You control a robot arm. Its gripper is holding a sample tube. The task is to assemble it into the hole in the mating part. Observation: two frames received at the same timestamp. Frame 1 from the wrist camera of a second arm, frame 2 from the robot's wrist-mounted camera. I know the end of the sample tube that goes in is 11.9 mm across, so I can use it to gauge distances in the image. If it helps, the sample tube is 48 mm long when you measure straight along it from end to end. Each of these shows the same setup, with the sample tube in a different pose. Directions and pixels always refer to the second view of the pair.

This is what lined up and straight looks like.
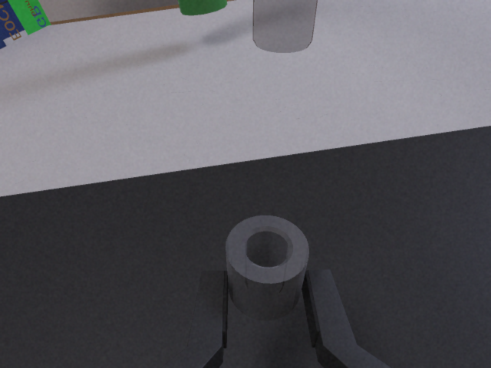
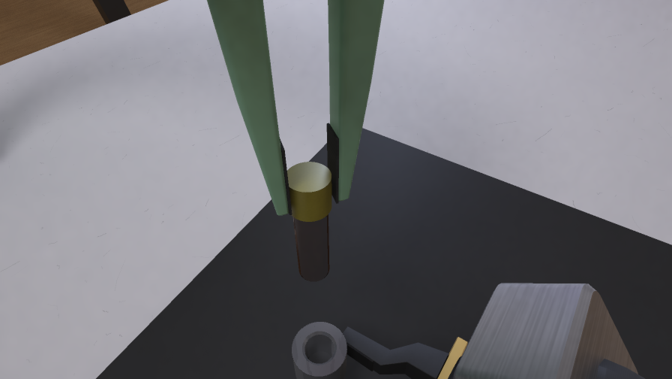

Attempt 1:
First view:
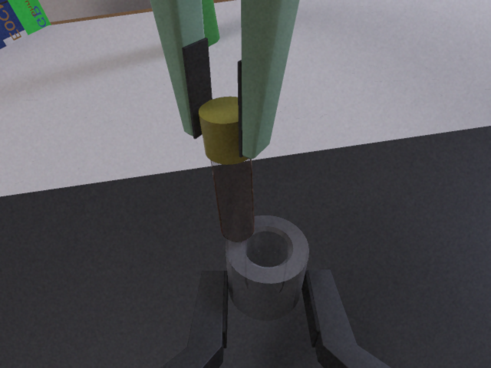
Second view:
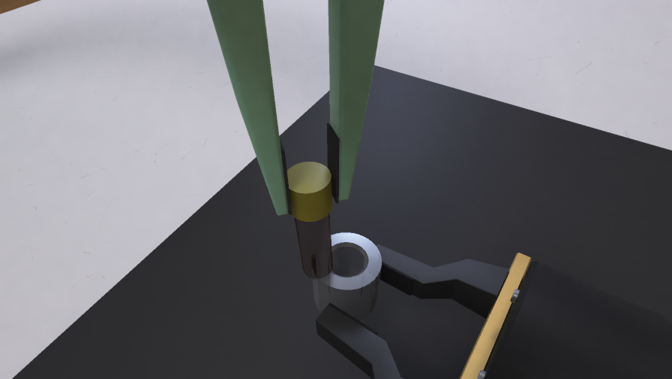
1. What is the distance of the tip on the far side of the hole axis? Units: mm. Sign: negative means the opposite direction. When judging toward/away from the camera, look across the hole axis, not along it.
-4

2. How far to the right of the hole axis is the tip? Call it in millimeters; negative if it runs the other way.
-11

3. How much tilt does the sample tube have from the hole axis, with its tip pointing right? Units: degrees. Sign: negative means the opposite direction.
1.8

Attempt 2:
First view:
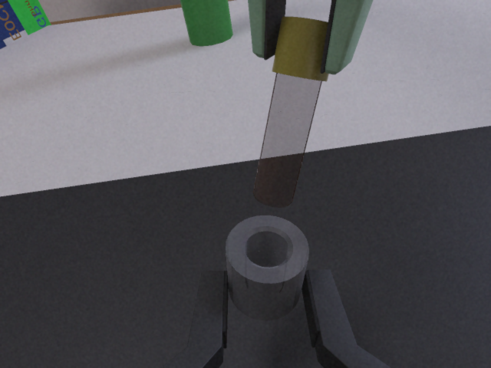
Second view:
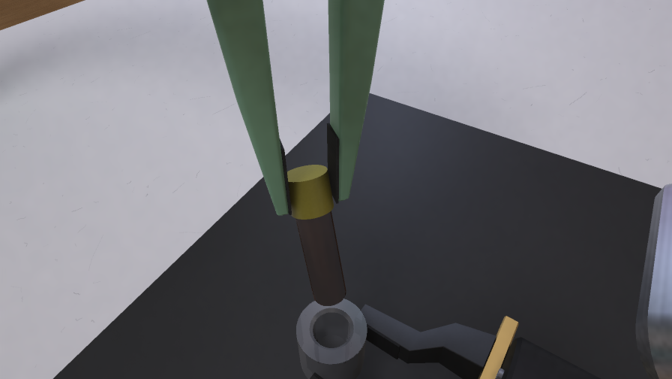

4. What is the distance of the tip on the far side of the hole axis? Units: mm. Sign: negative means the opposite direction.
1

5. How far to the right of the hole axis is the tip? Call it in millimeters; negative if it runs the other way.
0

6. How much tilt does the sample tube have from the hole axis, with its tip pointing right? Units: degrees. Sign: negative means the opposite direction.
8.8

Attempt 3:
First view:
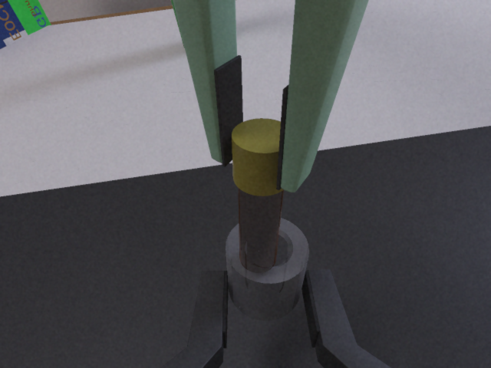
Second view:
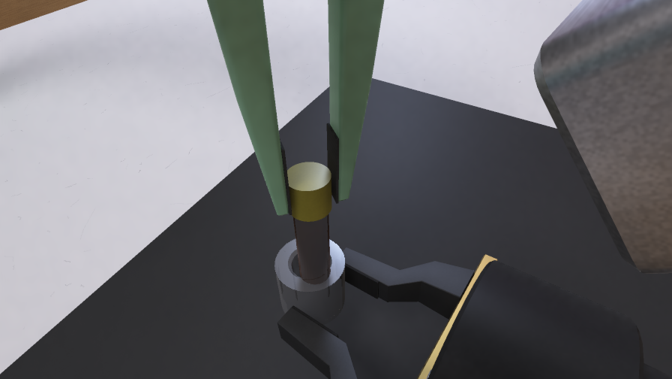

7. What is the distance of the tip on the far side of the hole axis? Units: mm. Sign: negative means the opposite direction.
-6

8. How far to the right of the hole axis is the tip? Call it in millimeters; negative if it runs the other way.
2

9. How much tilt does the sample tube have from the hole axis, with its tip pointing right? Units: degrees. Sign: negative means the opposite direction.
0.0
